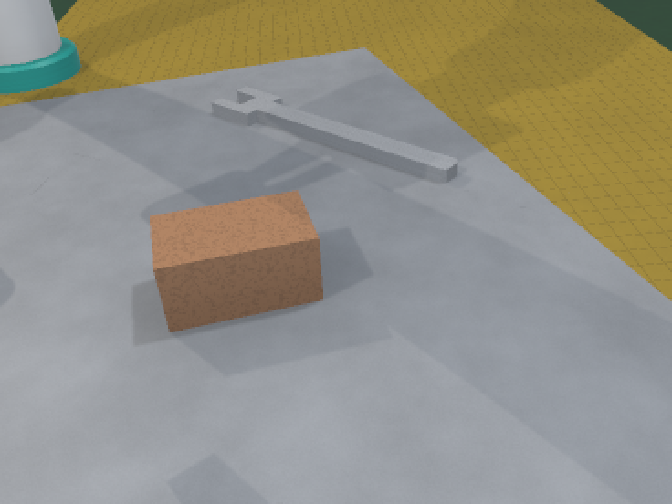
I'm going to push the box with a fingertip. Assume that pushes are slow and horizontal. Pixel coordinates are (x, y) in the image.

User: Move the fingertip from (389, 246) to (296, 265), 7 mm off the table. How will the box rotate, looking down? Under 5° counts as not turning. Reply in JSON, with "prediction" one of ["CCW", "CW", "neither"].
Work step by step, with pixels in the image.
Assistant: In the image, it goes mostly left.
The center of mass is at (236, 258). Projected to the push's height, it's at (239, 276).
The push's line passes through the center of mass.
Pushing left, through the center of mass, slides it with almost no turn.
Answer: {"prediction": "neither"}
